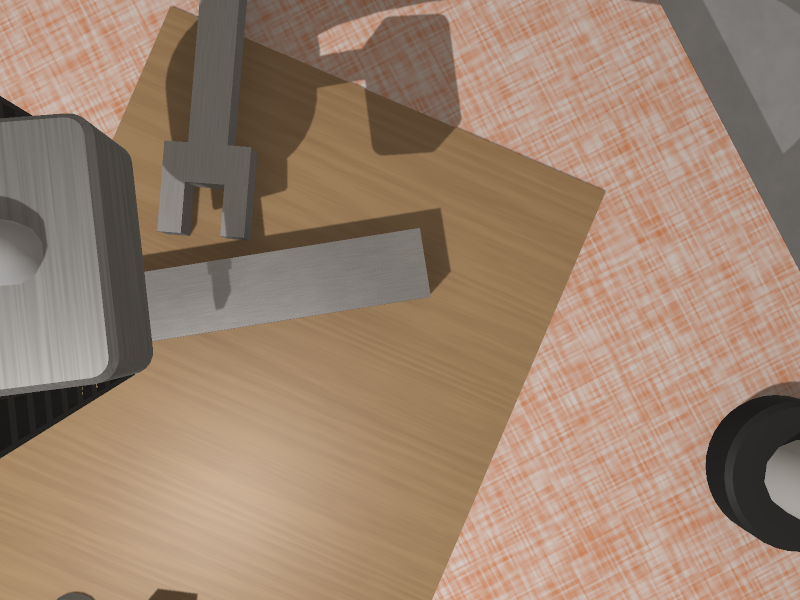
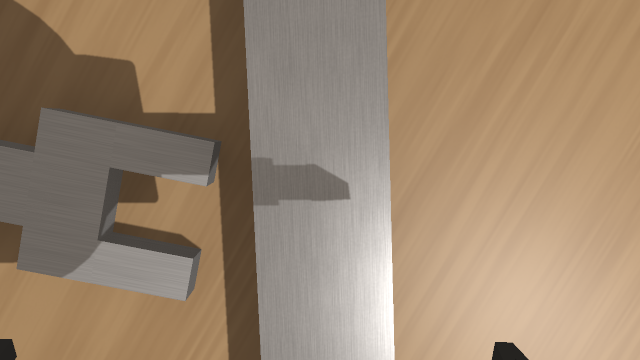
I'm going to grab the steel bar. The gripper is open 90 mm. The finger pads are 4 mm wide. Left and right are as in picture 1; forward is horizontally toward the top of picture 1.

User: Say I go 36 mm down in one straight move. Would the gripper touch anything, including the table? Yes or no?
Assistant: No
